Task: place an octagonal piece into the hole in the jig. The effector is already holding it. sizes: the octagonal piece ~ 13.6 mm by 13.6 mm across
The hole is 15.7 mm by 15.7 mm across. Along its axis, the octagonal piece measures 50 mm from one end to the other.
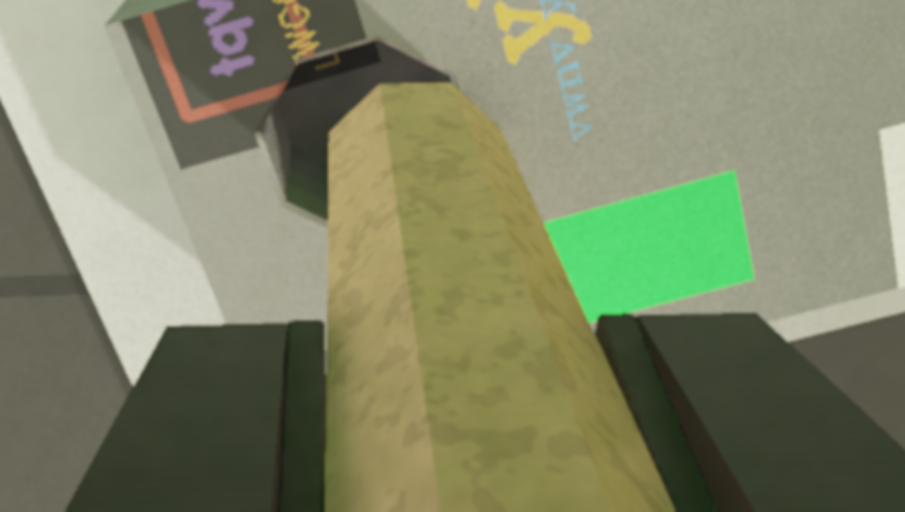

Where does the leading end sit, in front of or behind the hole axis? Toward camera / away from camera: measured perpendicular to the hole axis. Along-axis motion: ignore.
Behind
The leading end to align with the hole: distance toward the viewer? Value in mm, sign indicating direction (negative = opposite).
2
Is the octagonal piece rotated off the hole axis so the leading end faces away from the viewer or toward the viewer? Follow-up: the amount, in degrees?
Away, 0.8°
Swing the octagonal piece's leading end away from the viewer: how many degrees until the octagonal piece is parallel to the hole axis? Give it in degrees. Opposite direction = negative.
-0.8
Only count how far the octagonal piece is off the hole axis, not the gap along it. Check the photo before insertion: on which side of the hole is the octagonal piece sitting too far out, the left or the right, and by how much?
The right, 4 mm
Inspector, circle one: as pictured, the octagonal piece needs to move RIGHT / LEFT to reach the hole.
Left
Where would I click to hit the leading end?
[415, 163]
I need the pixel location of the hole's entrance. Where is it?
[366, 142]
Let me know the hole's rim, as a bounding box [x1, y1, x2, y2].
[264, 44, 468, 232]
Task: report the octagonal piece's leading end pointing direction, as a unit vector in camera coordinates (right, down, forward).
[-0.01, -0.32, 0.95]
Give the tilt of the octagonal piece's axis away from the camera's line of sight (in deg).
24.7°
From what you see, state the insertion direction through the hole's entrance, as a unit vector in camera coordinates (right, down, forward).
[-0.02, -0.33, 0.94]
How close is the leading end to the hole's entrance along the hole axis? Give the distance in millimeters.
0 mm
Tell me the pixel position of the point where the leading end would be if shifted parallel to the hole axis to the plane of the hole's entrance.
[414, 162]
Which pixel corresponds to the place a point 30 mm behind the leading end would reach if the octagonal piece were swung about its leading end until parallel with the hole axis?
[467, 422]
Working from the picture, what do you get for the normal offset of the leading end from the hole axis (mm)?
4 mm
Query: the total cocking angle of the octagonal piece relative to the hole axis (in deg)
0.8°
